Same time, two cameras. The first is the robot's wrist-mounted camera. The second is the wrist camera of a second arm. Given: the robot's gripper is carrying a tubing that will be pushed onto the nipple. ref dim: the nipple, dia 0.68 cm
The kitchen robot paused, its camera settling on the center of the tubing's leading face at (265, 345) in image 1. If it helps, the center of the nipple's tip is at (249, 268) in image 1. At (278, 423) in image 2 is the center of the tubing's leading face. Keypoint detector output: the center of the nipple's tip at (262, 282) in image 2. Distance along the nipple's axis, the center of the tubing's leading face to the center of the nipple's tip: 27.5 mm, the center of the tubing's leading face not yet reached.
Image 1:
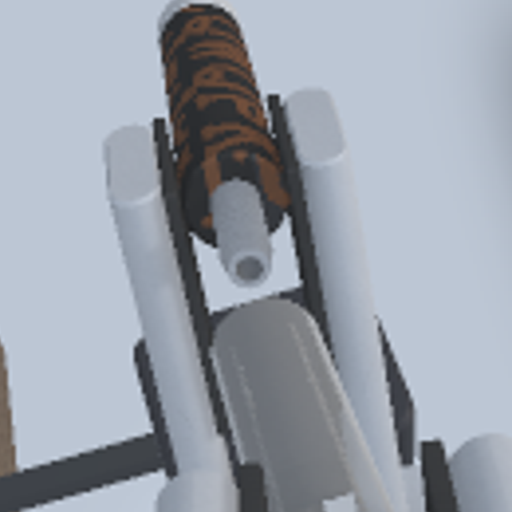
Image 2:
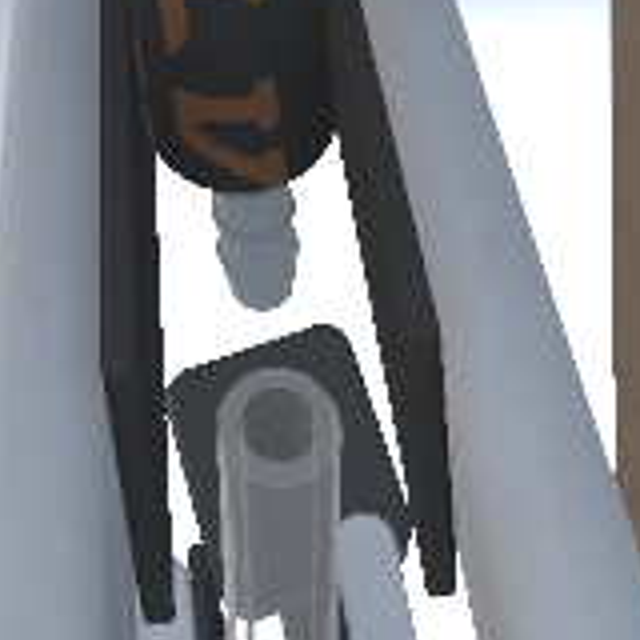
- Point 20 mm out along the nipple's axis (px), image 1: (266, 351)
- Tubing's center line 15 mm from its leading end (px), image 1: (292, 422)
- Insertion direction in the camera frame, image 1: [-0.09, -0.34, 0.94]
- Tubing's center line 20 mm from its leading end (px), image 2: (280, 546)
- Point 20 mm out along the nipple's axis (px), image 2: (279, 427)
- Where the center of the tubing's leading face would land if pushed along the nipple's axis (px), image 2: (255, 229)
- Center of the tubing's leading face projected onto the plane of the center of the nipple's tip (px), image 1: (241, 232)
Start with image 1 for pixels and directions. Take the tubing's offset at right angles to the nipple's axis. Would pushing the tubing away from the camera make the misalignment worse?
No
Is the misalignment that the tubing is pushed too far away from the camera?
No
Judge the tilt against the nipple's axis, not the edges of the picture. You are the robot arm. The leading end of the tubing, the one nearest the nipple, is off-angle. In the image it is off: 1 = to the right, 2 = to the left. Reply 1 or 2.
2
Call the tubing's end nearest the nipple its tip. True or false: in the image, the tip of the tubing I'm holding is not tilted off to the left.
False
